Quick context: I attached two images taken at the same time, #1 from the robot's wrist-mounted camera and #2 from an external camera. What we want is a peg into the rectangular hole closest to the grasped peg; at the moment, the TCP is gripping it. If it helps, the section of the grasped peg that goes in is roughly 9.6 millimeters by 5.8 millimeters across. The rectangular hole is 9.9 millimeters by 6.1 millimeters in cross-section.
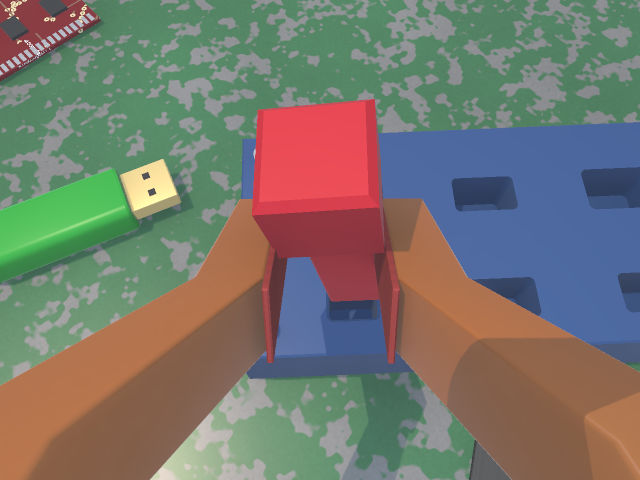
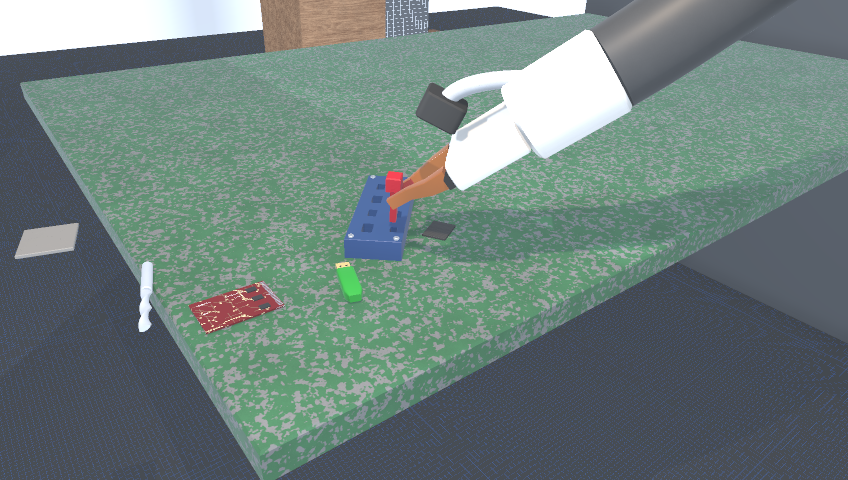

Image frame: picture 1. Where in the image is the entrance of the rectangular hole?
[352, 304]

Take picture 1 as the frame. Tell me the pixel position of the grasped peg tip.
[355, 285]

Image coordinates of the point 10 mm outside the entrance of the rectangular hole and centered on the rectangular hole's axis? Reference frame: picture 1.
[354, 287]

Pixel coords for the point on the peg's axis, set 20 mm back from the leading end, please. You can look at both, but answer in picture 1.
[343, 246]

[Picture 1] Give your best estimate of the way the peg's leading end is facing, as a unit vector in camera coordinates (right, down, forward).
[0.15, 0.38, 0.91]

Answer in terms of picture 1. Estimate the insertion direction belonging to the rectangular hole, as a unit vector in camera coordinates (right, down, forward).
[0.02, 0.43, 0.90]

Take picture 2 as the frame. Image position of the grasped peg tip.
[393, 219]

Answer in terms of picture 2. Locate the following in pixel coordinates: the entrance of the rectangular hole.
[393, 229]

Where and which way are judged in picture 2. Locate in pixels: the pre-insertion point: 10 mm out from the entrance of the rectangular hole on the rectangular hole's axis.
[393, 219]

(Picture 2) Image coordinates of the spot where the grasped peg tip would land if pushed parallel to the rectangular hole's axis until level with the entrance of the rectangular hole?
[393, 229]

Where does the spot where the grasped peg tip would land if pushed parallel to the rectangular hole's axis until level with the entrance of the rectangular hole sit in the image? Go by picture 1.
[353, 303]

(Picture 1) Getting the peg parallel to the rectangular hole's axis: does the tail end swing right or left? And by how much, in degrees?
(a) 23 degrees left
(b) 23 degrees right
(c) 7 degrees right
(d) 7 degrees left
c

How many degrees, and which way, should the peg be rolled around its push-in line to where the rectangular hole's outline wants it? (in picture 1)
3° counterclockwise.

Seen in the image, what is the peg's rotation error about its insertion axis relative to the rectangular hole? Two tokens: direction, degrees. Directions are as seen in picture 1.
clockwise 3

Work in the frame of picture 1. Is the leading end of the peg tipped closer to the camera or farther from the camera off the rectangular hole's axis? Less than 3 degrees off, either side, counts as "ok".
Farther

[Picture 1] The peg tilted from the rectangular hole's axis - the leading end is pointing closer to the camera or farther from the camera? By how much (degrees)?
4 degrees farther

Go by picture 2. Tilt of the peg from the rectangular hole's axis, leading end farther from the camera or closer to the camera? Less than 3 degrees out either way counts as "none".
Farther
